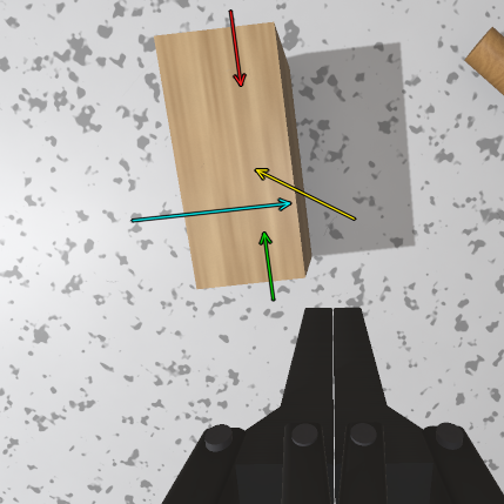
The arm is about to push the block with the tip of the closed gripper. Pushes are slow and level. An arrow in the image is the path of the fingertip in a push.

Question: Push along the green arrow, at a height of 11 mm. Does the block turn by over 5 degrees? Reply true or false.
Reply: false
